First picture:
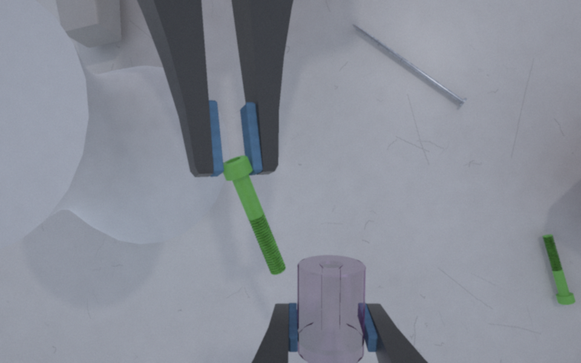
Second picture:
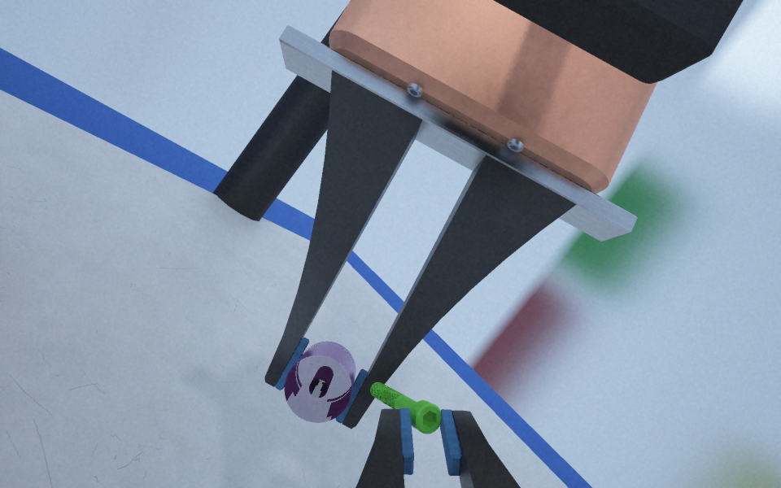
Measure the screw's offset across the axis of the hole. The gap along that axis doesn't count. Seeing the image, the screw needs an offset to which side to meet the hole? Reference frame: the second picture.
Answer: The left

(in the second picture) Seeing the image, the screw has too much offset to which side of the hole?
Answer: The right

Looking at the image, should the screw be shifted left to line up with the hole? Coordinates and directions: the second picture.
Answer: Yes

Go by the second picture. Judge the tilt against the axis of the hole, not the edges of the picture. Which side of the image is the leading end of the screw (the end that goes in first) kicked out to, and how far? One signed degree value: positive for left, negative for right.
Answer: 23°

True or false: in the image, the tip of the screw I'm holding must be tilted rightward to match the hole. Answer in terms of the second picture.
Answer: True

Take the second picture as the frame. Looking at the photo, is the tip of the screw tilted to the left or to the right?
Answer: To the left.
